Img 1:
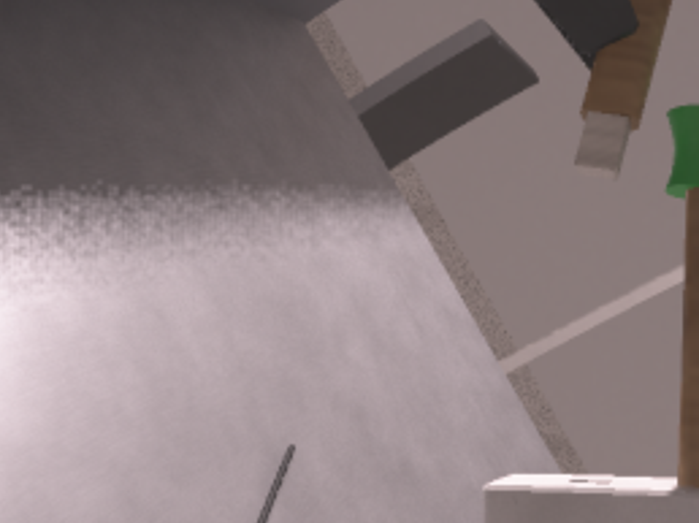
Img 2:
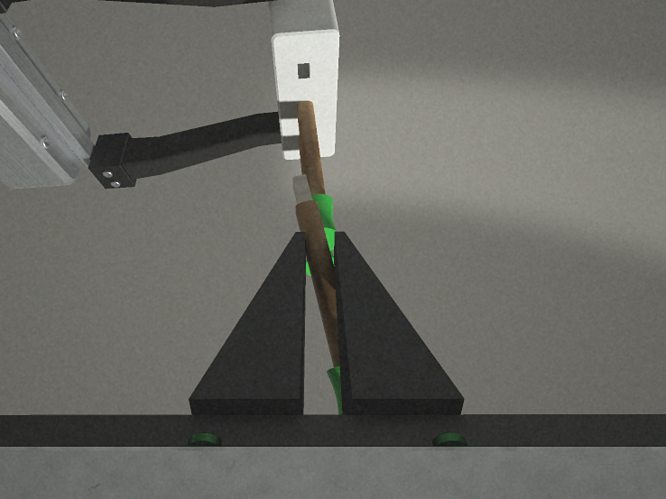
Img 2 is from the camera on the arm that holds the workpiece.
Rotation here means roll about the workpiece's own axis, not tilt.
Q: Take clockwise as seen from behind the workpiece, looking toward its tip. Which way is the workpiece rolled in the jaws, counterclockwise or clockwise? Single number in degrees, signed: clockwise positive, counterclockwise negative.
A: +2
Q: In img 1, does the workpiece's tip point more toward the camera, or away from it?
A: toward
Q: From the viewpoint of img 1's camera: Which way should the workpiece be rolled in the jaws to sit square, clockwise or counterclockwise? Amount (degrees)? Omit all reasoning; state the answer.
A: clockwise, 2°
